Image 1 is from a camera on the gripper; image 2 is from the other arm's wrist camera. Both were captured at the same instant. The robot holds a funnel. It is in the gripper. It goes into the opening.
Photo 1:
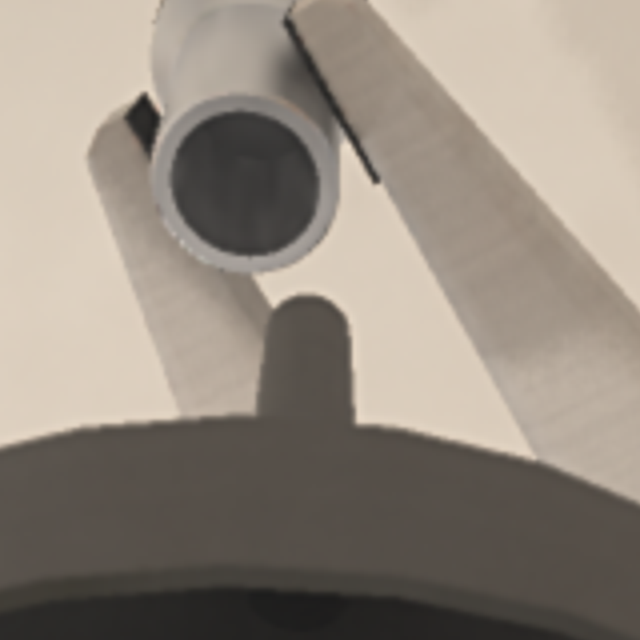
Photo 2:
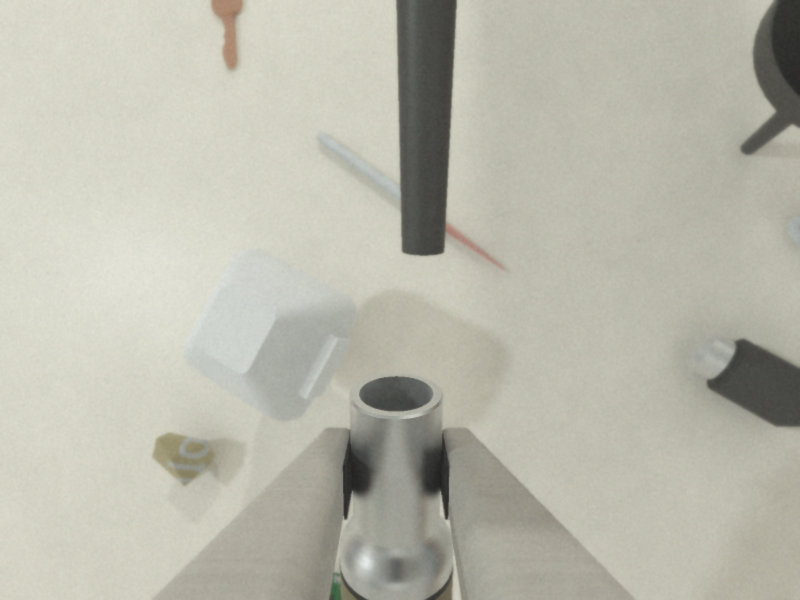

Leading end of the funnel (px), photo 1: (308, 333)
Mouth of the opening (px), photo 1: (245, 185)
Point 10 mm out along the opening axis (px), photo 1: (240, 226)
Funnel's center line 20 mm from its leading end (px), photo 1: (303, 452)
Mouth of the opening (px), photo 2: (396, 392)
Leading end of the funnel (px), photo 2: (423, 251)
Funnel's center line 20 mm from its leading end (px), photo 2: (424, 117)
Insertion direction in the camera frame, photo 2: [0.00, 0.95, 0.30]
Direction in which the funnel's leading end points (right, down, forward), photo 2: [0.00, 0.95, 0.30]
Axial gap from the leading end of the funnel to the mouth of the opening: 27.6 mm
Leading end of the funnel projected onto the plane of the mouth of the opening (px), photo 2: (420, 405)
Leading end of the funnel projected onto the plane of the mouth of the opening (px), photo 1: (313, 207)

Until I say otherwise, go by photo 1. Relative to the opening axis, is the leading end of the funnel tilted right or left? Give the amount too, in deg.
0.0°

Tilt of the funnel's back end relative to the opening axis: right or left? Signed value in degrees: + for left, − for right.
0.0

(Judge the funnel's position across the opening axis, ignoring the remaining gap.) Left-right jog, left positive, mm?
6.4 mm

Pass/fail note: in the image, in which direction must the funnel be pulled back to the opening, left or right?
Left

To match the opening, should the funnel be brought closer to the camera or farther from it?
Closer

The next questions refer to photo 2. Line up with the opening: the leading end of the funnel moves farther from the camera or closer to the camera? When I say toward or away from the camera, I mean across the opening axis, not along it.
Farther
